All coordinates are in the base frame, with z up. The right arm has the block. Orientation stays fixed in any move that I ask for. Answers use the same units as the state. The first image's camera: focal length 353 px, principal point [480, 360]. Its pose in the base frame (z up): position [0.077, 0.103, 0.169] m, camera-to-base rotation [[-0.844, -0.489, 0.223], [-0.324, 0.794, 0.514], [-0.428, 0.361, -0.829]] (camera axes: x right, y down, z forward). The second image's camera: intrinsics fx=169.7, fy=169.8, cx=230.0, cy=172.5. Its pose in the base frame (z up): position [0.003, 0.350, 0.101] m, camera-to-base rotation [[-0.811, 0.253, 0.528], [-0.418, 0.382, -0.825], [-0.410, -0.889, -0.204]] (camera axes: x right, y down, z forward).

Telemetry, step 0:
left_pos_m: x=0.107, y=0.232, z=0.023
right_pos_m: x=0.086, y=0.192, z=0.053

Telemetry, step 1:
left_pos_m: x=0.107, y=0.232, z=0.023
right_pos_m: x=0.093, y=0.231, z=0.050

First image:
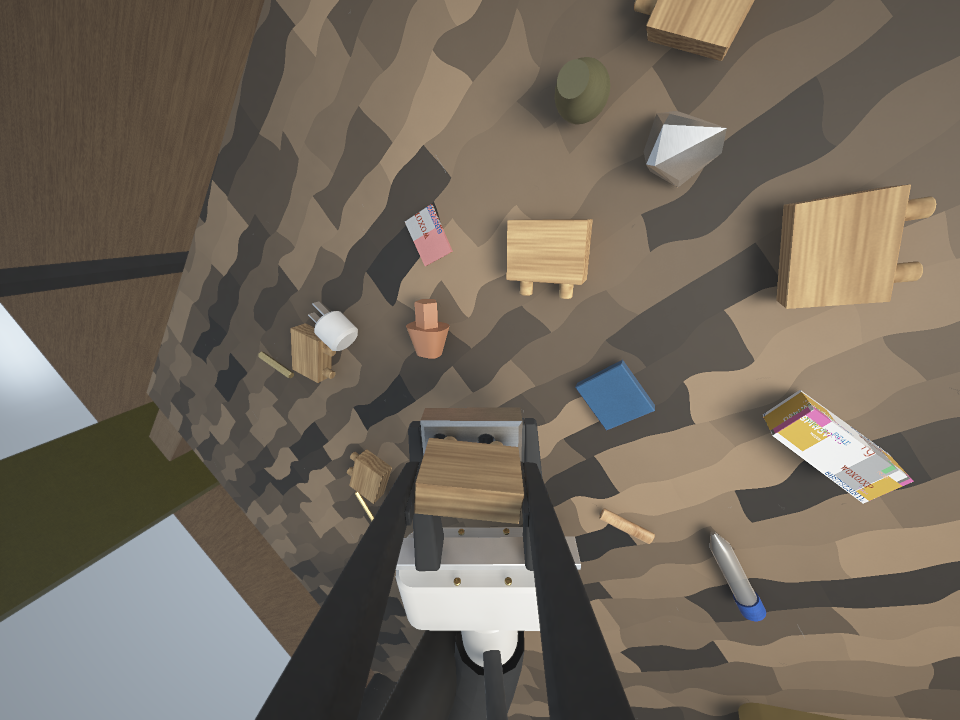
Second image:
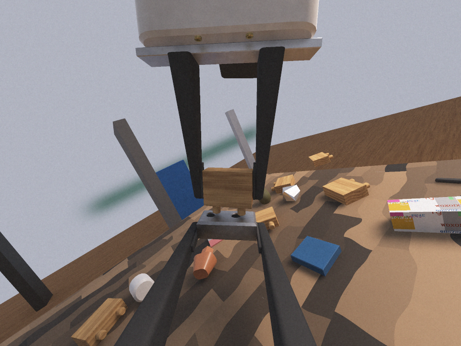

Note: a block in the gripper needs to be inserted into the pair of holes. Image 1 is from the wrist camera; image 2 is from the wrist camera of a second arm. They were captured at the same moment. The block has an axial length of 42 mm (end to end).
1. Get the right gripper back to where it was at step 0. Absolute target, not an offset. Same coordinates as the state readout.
x=0.086, y=0.192, z=0.053
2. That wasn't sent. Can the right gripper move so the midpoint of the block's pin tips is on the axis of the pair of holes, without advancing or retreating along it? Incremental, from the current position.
x=0.005, y=0.002, z=0.002
